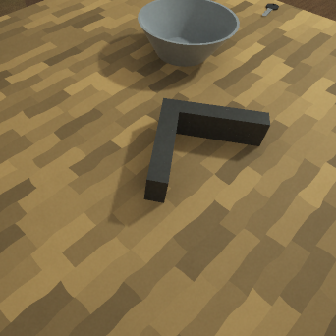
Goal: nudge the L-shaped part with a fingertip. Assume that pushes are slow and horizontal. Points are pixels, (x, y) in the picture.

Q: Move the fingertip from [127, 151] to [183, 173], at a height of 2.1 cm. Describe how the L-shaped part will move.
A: It slides, and turns counterclockwise by about 30° (seen from above).

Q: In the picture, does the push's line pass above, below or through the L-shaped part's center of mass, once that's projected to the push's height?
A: Below it

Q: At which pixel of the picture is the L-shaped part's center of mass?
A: [189, 136]

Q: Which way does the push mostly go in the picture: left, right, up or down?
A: right
